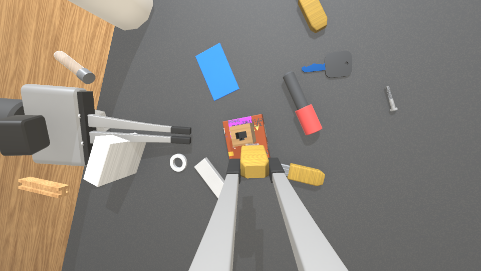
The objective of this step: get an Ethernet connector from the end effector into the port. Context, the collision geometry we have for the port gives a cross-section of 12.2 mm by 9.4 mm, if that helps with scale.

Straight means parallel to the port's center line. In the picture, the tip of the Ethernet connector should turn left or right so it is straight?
right

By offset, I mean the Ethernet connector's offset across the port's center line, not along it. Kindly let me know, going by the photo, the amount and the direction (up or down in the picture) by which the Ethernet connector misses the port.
Down, 6.8 mm

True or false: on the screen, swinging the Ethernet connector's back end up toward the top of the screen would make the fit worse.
False

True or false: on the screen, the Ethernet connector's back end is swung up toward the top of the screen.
False

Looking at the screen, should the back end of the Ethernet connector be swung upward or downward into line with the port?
upward

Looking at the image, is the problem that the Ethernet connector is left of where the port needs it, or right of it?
It's right of it.

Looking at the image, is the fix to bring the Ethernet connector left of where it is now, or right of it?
The fix is to bring it left.

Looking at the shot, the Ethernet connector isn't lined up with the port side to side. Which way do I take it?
Left

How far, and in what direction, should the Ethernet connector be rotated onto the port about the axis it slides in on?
9 degrees counterclockwise

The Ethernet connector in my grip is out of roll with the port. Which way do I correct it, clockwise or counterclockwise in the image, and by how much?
Counterclockwise, by 9°.
